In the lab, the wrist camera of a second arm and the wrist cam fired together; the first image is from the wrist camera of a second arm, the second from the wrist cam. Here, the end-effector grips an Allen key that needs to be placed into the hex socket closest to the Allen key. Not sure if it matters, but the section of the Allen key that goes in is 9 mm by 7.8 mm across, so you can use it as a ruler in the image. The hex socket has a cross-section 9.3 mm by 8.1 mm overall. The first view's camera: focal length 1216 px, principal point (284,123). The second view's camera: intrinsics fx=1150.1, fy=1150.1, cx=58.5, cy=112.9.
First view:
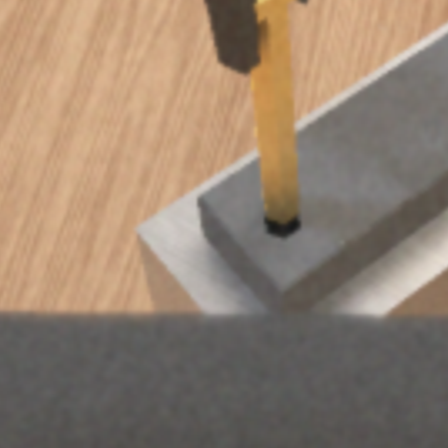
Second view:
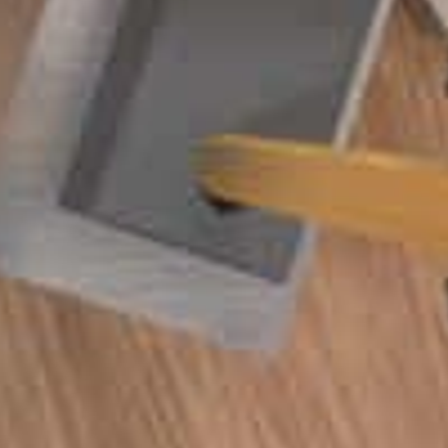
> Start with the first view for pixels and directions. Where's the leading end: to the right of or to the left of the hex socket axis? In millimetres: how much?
0.0 mm

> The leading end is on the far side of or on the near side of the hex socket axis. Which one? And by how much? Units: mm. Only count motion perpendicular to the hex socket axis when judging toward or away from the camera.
Far side, 3.7 mm

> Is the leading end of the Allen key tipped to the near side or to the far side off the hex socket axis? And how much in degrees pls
Far side, 1°

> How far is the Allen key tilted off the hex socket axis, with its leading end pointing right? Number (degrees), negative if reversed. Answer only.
1

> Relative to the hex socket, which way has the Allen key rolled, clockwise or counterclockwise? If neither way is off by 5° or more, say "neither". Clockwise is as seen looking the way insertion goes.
neither

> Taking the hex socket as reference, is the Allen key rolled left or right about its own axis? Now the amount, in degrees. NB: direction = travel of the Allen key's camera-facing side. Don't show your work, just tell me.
0°
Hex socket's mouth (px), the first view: (282,222)
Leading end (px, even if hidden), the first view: (281,207)
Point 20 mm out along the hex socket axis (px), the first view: (280,174)
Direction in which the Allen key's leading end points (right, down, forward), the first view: [0.04, 0.56, 0.82]
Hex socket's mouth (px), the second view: (230,184)
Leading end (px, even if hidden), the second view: (217,164)
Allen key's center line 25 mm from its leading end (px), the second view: (300,179)
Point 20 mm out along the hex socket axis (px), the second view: (296,195)
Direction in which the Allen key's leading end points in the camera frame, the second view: [-0.27, -0.03, 0.96]
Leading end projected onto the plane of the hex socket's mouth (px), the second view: (217,163)
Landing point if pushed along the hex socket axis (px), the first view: (281,208)

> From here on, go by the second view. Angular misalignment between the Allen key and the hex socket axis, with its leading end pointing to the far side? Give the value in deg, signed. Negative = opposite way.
0
